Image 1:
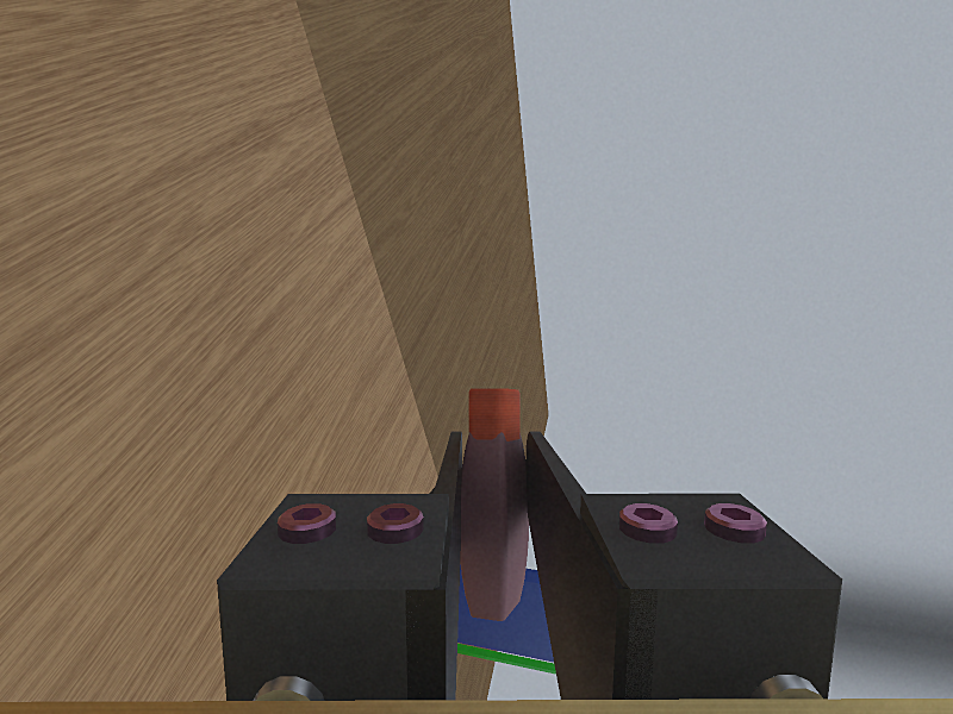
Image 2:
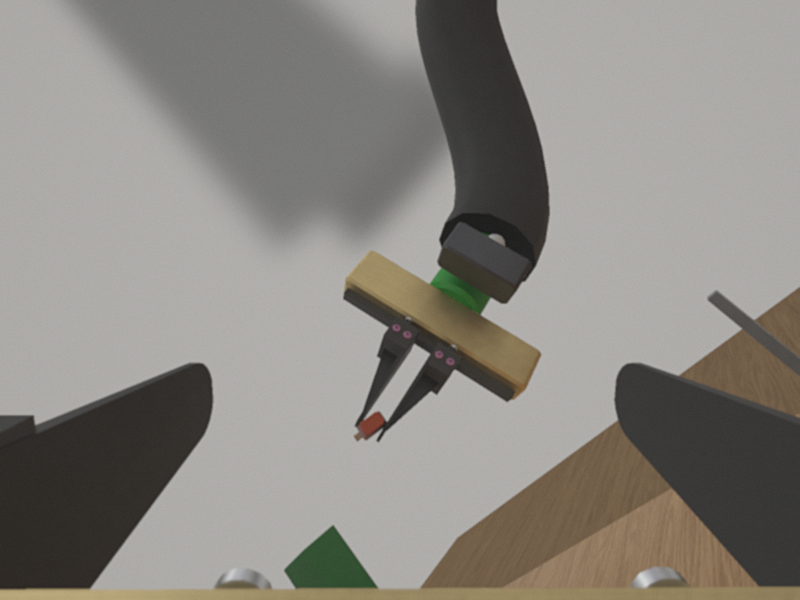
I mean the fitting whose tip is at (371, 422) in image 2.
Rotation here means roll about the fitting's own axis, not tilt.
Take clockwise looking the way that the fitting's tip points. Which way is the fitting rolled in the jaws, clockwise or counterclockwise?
Counterclockwise

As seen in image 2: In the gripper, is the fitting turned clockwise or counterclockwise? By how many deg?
Clockwise, 20.9 degrees
